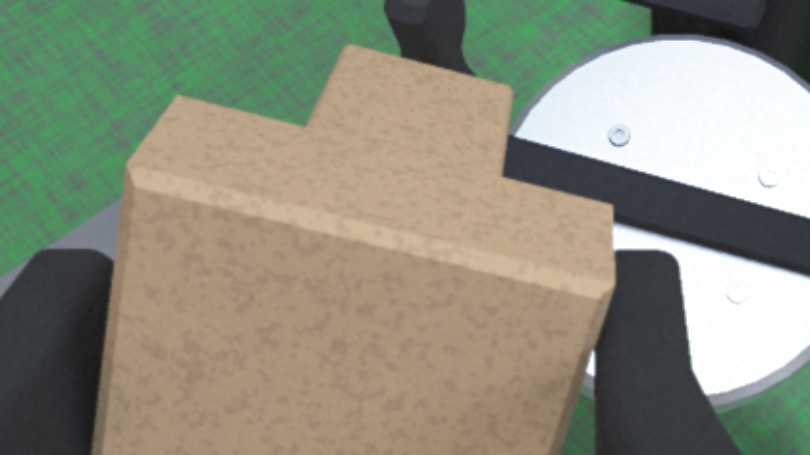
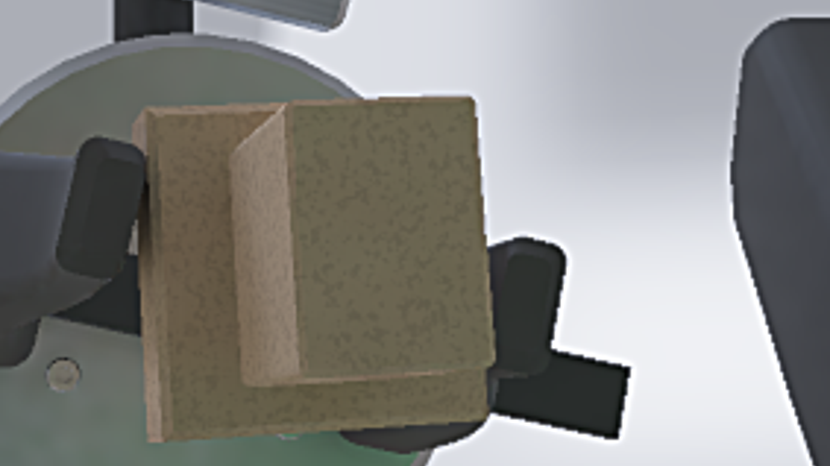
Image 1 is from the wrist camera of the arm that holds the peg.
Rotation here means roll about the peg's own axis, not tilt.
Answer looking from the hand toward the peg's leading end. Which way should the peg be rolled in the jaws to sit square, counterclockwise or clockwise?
Counterclockwise
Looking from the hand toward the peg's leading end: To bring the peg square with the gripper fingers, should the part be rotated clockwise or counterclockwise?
Counterclockwise
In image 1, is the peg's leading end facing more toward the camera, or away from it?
Away
